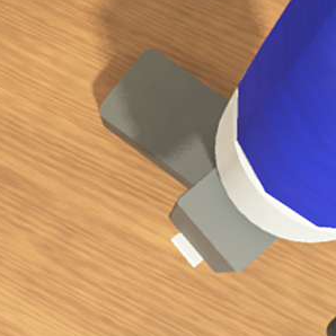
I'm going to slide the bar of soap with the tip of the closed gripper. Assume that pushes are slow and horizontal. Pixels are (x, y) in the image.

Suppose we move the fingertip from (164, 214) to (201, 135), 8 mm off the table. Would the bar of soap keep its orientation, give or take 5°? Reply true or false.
false
